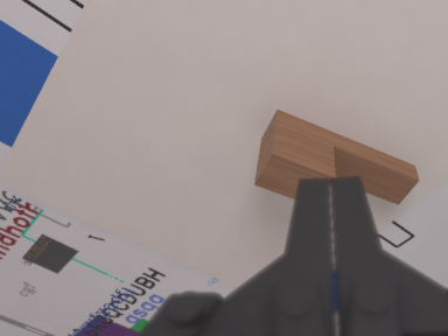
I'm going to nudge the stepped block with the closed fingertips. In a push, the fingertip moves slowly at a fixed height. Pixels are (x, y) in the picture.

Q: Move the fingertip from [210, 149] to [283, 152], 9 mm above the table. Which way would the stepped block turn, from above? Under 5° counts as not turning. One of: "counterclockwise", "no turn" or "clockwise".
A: clockwise
